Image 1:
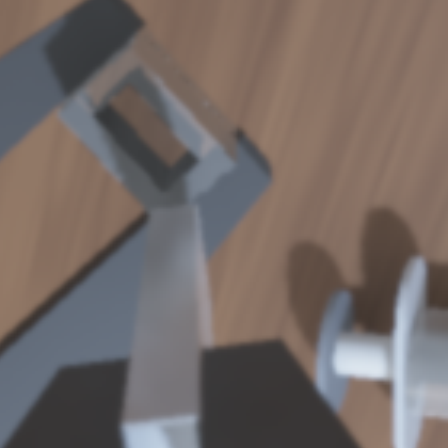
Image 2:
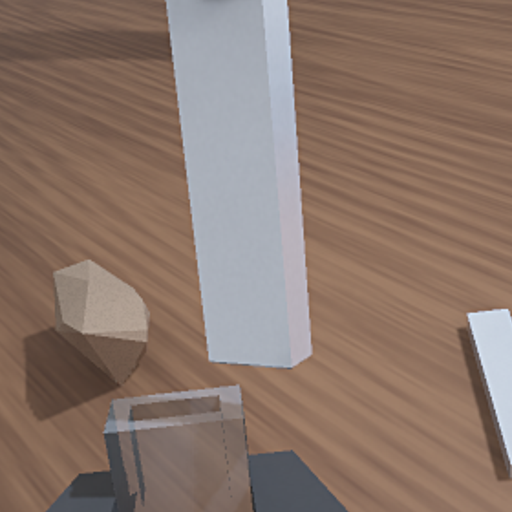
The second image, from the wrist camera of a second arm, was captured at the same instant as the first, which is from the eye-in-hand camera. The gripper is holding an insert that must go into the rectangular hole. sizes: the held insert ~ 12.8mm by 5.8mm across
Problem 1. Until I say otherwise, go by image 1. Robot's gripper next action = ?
Roll the insert 34° counterclockwise, as seen from its back end. Move the insert 4.6 mm left and 13.1 mm up in the image. Then guide it straight in.
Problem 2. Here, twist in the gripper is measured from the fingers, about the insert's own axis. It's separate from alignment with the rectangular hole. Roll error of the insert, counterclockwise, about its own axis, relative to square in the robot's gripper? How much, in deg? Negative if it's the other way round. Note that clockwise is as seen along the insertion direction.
0
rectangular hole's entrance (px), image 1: [146, 139]
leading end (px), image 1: [181, 255]
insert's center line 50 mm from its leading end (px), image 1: [175, 404]
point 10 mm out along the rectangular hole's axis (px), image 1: [141, 156]
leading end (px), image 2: [260, 360]
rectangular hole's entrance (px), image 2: [174, 408]
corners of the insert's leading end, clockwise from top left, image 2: [209, 363], [231, 351], [312, 356], [292, 370]
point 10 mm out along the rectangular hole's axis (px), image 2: [165, 343]
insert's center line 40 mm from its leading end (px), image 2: [229, 34]
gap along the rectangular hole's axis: 7.7 mm
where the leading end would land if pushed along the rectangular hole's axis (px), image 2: [264, 412]
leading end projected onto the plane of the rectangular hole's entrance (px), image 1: [183, 238]
